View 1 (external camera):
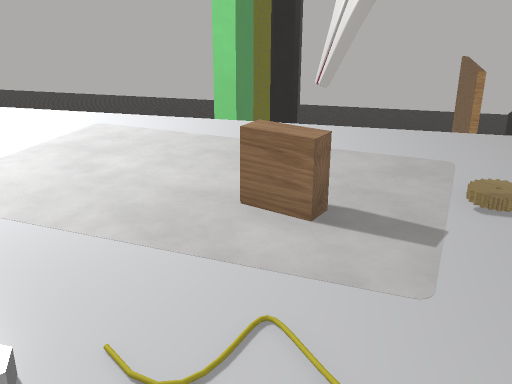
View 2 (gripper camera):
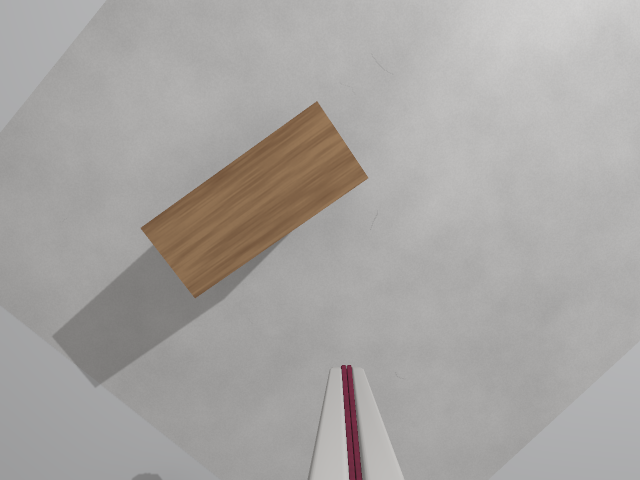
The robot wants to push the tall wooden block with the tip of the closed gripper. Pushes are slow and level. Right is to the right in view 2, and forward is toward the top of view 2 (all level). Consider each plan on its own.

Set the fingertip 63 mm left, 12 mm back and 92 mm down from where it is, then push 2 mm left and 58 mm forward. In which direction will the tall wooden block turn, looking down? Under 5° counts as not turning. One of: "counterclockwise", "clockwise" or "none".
clockwise

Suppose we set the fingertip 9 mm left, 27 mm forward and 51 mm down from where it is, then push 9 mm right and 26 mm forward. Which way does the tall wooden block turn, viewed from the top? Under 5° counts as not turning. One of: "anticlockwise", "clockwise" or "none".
anticlockwise

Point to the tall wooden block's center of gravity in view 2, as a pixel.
(264, 195)

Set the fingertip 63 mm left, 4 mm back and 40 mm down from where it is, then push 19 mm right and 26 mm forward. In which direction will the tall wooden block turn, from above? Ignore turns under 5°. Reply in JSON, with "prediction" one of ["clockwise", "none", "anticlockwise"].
{"prediction": "none"}

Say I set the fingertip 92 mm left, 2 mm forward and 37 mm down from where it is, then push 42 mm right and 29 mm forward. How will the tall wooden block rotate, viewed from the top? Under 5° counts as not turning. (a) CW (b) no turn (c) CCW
b

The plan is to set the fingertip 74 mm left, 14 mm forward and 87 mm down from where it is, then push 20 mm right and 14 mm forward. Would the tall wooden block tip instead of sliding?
No

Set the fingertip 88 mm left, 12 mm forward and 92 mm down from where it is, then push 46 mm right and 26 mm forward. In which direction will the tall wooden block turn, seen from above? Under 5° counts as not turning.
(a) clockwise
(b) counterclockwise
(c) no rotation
c

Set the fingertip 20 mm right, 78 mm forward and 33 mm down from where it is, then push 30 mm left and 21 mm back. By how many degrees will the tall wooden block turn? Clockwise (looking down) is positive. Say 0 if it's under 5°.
0

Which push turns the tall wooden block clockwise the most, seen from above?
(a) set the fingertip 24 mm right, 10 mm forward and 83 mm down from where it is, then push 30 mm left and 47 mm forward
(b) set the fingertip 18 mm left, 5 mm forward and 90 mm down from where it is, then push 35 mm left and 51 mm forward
(b)
